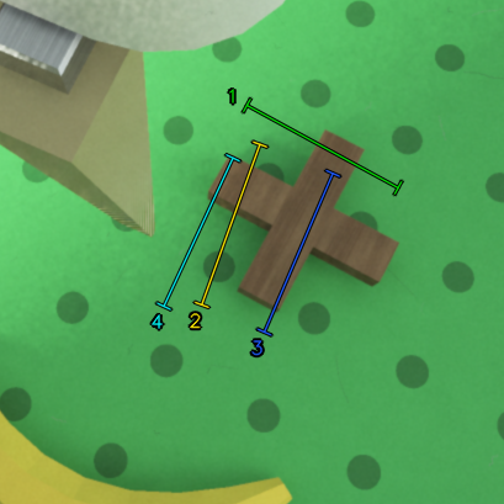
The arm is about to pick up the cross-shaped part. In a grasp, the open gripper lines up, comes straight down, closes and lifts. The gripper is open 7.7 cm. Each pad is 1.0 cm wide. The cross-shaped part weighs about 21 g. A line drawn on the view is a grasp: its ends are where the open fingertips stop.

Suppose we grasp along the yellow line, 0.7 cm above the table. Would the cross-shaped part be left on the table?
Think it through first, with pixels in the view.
Open fingertips: (201, 304) and (259, 144)
Way in: clear.
The fingers overlap it by 0.5 cm from their tips.
Width at the pads: 2.0 cm
Once gripped, the pads press on it about 5° from head-on.
Weight: about 21 g
Center of mass: (300, 220), 2.8 cm horizontally from the middle of where it's gripped
The pads can hold that.
Answer: No
